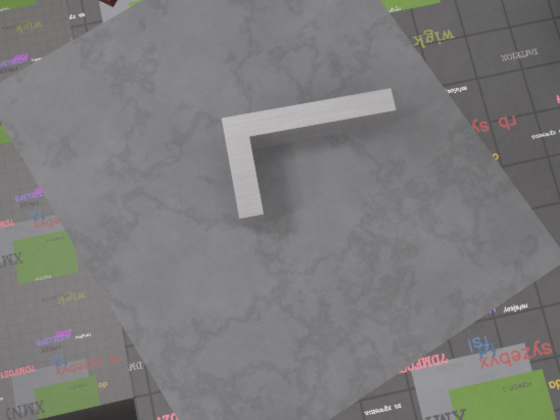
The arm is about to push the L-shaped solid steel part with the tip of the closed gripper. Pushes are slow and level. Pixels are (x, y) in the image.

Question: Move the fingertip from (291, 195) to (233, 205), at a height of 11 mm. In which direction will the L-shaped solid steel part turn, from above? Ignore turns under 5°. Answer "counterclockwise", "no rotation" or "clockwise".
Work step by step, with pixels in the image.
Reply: In the image, it goes mostly left.
The center of mass is at (288, 140).
The push's line passes below the center of mass.
Pushing left, below the center of mass, turns it clockwise.
Answer: clockwise
